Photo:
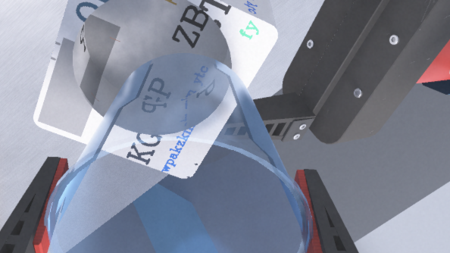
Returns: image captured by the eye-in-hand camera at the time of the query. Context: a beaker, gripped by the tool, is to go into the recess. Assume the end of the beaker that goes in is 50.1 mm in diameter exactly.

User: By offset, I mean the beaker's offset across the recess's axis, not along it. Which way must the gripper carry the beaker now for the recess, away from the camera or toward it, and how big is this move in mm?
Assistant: Toward the camera, 10.5 mm.
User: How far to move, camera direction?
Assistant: 10.5 mm toward the camera.
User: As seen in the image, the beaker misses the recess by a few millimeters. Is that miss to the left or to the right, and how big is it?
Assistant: To the right, 13.4 mm
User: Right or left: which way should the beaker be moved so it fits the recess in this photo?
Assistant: left
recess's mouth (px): (152, 70)
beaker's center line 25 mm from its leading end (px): (182, 157)
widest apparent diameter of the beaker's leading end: 136 px
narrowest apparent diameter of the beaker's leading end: 114 px
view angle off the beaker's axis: 34 degrees
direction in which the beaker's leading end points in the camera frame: [0.03, -0.67, 0.74]
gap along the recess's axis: 11.6 mm
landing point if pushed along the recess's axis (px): (185, 98)
